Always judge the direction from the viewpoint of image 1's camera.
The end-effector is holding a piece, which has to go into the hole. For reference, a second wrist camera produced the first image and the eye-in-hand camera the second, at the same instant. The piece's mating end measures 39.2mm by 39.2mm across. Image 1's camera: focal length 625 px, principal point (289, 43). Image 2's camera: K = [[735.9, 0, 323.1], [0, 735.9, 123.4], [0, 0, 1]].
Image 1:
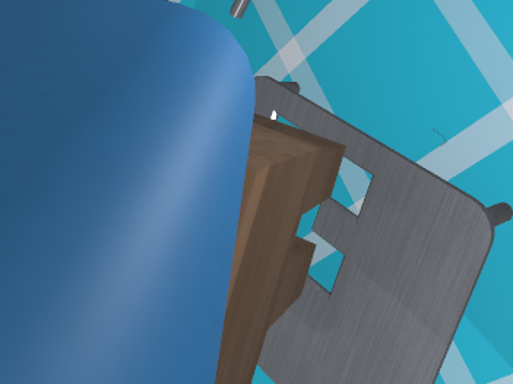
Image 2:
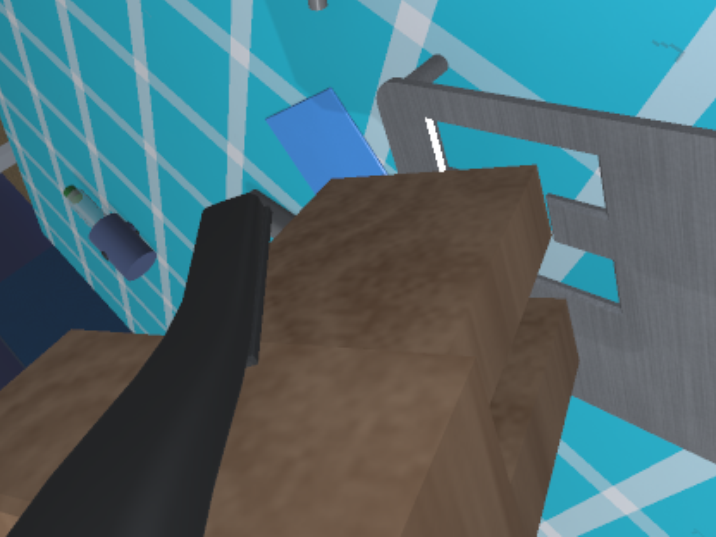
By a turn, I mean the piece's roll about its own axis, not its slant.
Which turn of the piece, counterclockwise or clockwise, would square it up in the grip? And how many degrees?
0°
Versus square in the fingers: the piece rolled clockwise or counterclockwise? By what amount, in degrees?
0°
